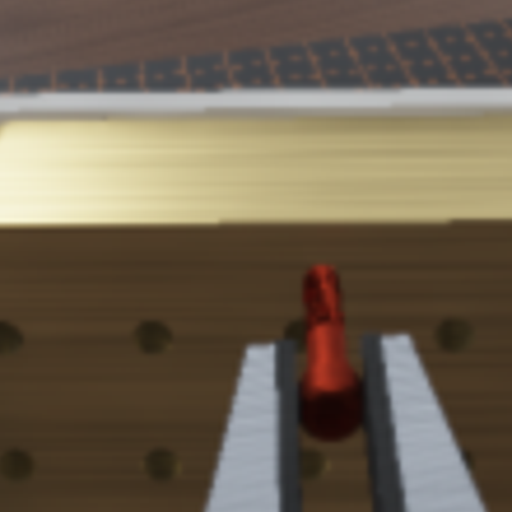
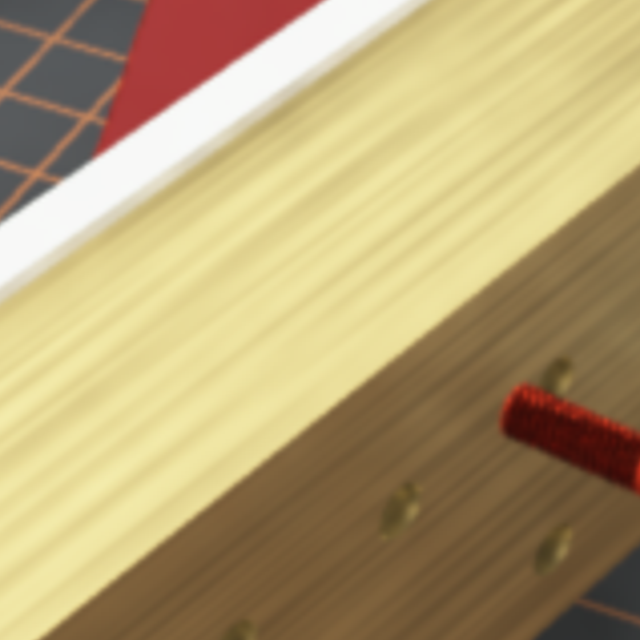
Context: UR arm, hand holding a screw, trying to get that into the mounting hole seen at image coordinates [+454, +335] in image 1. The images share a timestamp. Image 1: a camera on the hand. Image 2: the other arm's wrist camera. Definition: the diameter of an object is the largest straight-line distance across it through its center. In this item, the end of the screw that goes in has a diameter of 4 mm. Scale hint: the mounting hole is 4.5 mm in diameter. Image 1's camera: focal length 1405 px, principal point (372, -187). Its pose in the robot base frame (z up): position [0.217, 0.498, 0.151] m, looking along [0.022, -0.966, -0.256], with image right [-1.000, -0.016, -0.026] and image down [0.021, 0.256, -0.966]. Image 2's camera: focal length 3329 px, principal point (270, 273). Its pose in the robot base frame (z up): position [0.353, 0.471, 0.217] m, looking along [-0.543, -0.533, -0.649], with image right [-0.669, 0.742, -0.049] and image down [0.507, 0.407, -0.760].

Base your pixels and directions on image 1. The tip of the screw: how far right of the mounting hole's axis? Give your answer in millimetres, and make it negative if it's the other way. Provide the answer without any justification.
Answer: -15

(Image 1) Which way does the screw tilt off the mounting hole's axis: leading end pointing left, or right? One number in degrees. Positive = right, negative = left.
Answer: -6

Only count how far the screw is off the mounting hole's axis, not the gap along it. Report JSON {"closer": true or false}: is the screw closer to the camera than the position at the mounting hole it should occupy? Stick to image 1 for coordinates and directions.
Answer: {"closer": true}

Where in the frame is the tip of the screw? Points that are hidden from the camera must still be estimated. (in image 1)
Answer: (321, 280)

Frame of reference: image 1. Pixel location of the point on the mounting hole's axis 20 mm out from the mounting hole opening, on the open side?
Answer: (460, 460)

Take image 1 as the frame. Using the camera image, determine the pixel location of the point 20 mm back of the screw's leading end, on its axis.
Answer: (331, 404)

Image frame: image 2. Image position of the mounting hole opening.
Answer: (554, 384)

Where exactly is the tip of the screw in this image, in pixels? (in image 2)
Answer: (514, 408)

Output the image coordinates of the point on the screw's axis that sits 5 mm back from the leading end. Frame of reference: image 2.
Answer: (578, 437)

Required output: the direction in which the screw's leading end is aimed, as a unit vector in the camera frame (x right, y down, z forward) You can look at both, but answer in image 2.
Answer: [-0.80, -0.35, 0.48]

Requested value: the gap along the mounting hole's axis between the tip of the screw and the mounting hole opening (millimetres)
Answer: 8 mm

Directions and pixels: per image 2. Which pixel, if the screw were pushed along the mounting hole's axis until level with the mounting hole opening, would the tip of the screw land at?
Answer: (424, 358)

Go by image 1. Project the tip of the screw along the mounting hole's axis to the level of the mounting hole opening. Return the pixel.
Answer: (325, 239)
